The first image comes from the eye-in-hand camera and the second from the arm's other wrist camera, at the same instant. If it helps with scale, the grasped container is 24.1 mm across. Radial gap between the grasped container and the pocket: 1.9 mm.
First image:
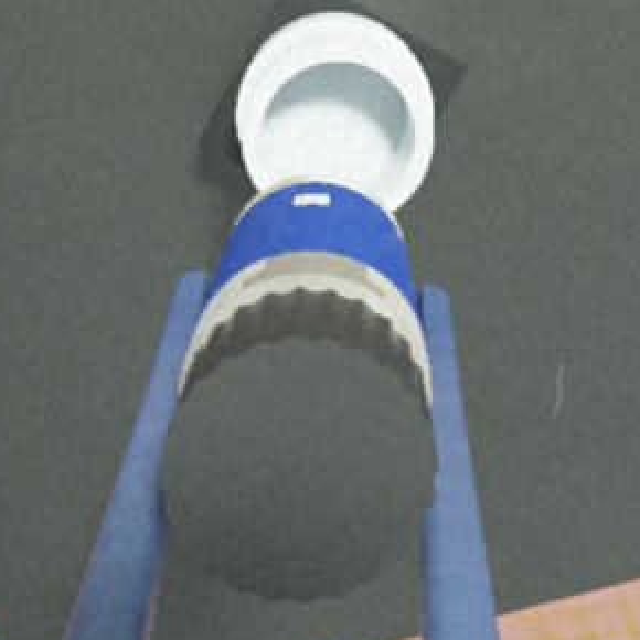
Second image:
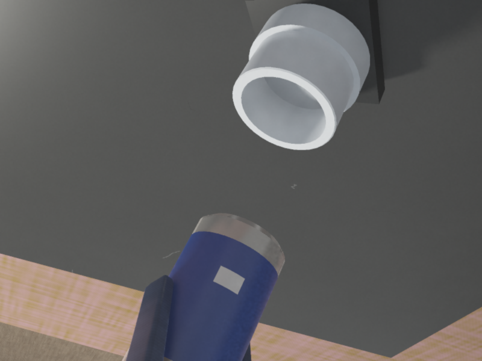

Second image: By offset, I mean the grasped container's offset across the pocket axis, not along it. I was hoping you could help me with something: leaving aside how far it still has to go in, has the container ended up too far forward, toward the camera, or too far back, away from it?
forward

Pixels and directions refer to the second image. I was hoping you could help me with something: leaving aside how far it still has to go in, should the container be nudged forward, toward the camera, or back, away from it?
back

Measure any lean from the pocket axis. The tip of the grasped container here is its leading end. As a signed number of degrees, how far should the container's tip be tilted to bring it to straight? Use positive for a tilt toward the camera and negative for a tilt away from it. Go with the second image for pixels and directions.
-3°

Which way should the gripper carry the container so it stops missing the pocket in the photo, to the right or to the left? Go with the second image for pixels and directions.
It should carry it to the left.
